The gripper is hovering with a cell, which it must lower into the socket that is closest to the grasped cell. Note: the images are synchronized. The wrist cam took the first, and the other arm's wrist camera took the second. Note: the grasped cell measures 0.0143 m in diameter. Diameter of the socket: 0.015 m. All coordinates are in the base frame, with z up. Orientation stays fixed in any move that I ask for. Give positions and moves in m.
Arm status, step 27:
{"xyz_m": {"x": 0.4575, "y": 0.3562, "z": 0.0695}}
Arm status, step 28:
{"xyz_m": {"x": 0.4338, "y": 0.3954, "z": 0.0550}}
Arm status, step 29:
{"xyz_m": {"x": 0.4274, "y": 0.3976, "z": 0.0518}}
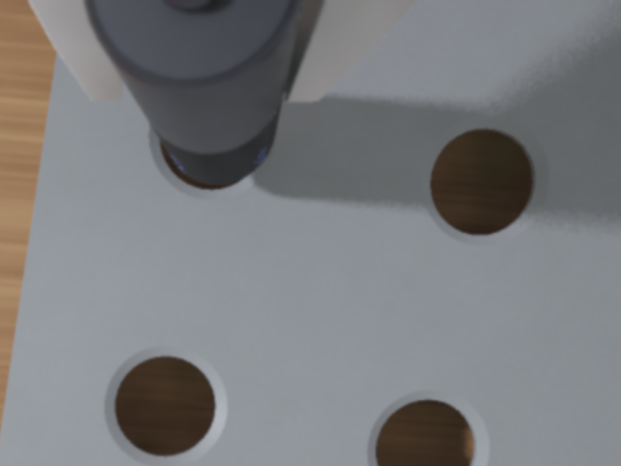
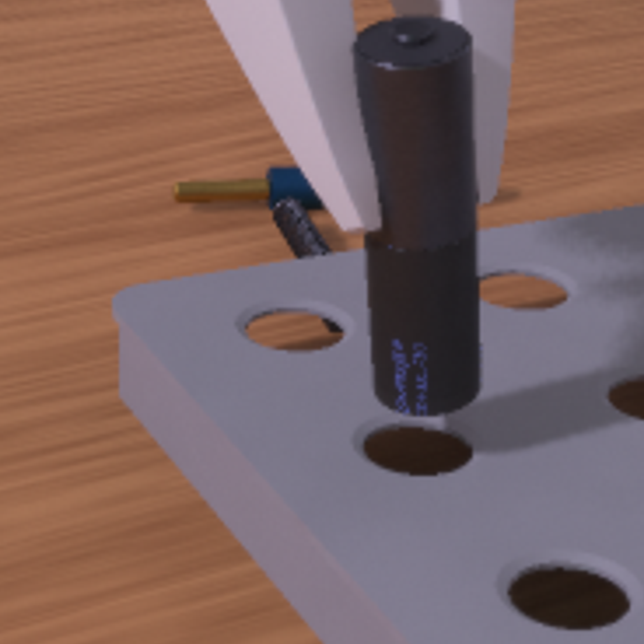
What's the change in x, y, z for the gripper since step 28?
{"x": -0.0064, "y": 0.0022, "z": -0.0032}
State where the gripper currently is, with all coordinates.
{"x": 0.4274, "y": 0.3976, "z": 0.0518}
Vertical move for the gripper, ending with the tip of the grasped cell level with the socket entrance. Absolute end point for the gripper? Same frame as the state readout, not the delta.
{"x": 0.4274, "y": 0.3976, "z": 0.0429}
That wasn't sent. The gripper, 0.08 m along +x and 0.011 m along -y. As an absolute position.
{"x": 0.5074, "y": 0.3866, "z": 0.0518}
